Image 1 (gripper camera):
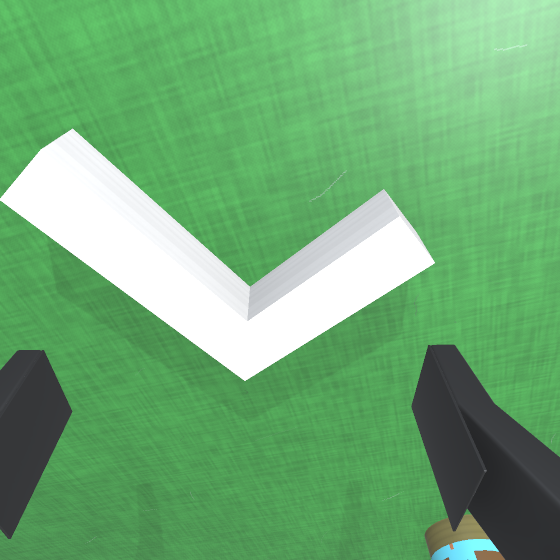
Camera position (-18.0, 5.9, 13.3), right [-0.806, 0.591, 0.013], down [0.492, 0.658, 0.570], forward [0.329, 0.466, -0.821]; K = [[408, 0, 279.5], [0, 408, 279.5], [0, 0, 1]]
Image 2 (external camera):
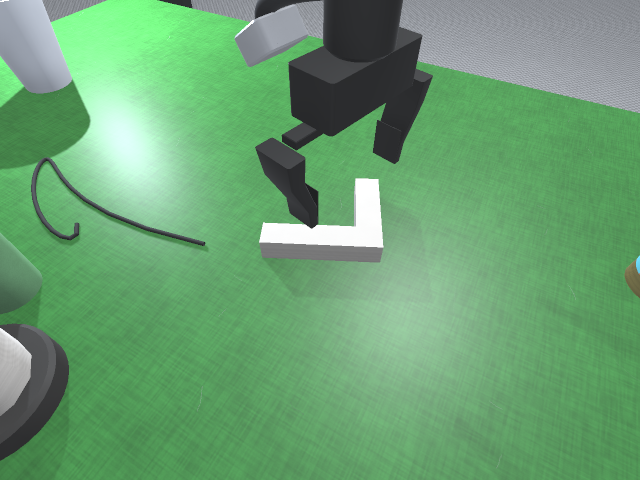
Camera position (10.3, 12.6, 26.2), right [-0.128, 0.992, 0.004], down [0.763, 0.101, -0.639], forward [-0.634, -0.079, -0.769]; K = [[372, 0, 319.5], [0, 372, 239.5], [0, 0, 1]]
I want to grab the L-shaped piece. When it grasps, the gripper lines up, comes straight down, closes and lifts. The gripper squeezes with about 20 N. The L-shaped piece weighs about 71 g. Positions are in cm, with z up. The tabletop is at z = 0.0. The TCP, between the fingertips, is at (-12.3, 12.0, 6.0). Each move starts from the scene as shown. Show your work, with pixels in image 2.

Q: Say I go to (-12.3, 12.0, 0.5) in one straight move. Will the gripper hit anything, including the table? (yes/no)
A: Path of the gripper's tip: (347, 185) to (344, 230)
Height above the table: 6.0 cm to 0.5 cm
After 4.0 cm, a finger hits the L-shaped piece at (379, 193).
Answer: yes

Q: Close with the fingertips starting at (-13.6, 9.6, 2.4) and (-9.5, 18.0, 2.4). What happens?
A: Open fingertips: (319, 203) and (416, 247)
Their height above the table: 2.4 cm
Way in: clear.
Between the pads: nothing. They close 0.3 cm short of it.
Answer: The fingers miss it, and close on air.

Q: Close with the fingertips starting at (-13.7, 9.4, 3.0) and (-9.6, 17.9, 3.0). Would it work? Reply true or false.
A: Open fingertips: (318, 197) and (415, 242)
Their height above the table: 3.0 cm
Way in: clear.
Between the pads: nothing. They close 0.9 cm short of it.
Answer: false

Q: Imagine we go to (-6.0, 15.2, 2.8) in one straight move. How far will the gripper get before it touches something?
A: Path of the gripper's tip: (347, 185) to (380, 276)
Height above the table: 6.0 cm to 2.8 cm
Nothing is in the way.
Answer: All the way

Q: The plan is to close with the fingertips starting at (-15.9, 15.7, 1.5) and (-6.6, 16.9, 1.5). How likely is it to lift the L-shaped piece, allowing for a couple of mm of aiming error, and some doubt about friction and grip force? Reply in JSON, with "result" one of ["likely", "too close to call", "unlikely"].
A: Open fingertips: (386, 199) and (400, 283)
Their height above the table: 1.5 cm
Way in: a finger hits the L-shaped piece at (379, 194).
Answer: {"result": "unlikely"}

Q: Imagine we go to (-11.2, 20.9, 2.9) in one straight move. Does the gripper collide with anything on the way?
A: Path of the gripper's tip: (347, 185) to (451, 232)
Height above the table: 6.0 cm to 2.9 cm
Nothing is in the way.
Answer: No
